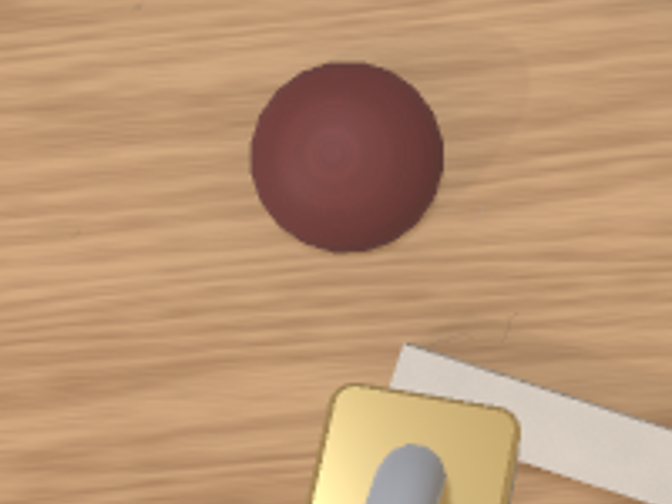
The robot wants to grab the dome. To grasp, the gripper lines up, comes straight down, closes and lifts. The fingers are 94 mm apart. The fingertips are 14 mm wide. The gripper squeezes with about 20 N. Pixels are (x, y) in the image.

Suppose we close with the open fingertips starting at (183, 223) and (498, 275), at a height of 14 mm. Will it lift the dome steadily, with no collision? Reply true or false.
false
